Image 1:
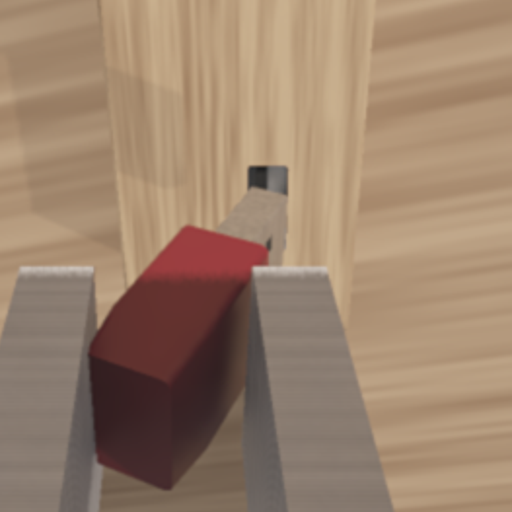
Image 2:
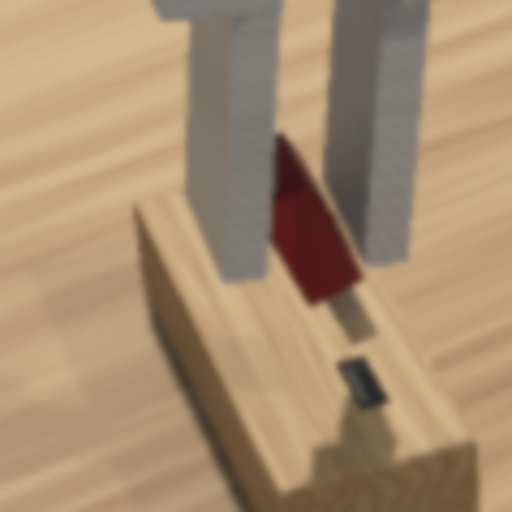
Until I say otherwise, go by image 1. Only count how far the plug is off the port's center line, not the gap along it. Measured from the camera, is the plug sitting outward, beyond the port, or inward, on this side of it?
Inward

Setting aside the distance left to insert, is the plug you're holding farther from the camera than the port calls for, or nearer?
Nearer

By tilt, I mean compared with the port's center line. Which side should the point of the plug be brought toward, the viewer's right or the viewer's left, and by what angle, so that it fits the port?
The viewer's left, 20°

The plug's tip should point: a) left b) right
a

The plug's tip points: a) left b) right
b

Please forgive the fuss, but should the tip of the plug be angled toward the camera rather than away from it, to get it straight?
No

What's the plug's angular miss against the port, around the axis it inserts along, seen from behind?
3 degrees clockwise

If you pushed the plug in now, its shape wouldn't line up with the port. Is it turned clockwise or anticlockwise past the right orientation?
It's turned clockwise past it.
